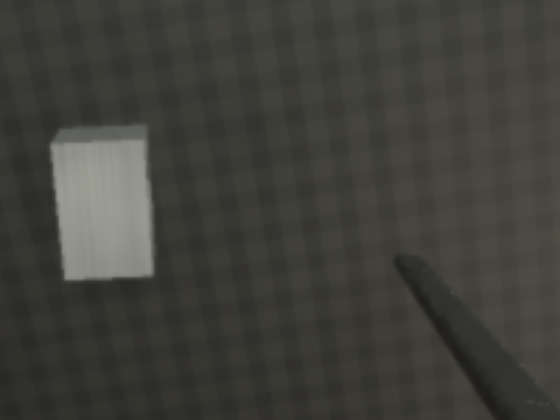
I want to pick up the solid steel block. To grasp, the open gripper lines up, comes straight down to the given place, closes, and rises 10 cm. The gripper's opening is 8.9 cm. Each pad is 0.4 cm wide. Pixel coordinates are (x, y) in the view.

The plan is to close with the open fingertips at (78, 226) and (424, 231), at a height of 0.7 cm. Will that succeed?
No
